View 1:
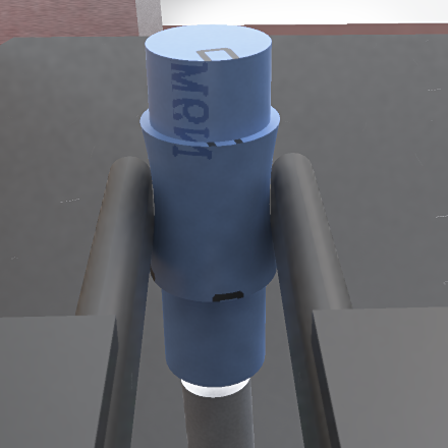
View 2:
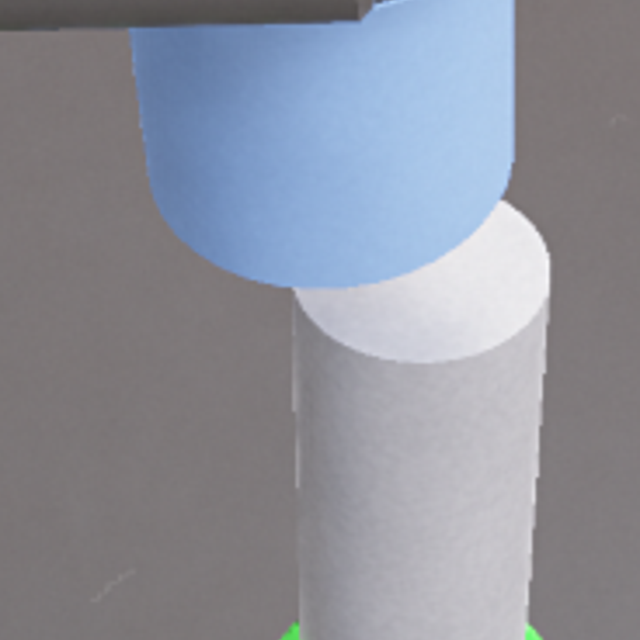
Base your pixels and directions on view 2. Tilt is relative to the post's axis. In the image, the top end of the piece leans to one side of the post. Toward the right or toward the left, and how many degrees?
Toward the left, 2°
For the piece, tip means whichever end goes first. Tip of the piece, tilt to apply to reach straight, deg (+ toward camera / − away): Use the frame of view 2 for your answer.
3°
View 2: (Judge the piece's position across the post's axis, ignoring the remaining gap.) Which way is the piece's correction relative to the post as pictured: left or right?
Right
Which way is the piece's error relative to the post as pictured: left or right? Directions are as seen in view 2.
Left
